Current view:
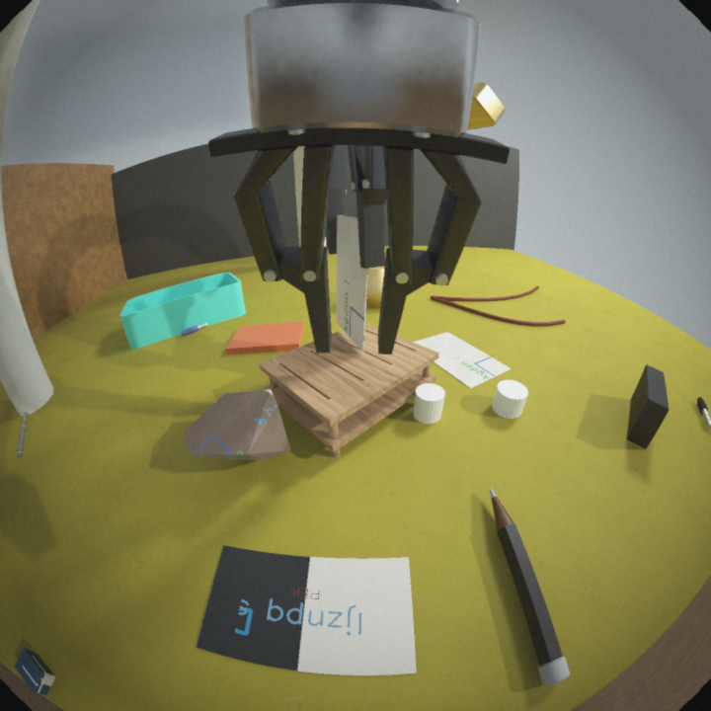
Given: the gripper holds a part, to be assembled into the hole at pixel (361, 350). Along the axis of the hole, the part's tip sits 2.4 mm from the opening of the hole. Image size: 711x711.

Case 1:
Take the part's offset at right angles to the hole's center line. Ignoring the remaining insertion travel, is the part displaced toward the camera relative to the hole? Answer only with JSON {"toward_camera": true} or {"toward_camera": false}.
{"toward_camera": false}
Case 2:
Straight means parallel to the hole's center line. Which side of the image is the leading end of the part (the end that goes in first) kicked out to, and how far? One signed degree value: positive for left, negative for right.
3°
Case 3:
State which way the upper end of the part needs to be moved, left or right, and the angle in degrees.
Left, 3 degrees
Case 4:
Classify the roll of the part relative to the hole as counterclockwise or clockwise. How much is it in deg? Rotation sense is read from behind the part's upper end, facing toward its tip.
Clockwise, 20 deg
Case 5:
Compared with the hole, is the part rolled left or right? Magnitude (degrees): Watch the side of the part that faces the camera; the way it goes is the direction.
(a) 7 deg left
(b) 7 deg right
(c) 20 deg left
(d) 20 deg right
c
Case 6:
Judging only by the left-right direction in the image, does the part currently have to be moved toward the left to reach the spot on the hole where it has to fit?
No
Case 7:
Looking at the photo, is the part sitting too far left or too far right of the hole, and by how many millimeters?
Too far left, 9 mm
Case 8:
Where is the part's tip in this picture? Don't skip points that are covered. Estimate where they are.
[348, 335]
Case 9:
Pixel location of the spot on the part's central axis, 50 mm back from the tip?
[350, 269]
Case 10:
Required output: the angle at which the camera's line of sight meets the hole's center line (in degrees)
62 deg
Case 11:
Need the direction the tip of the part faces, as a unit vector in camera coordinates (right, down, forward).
[-0.03, 0.87, 0.50]
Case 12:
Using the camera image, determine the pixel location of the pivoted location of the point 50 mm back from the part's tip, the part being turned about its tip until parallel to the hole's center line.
[345, 269]
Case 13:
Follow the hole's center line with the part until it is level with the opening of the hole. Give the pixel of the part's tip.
[348, 338]
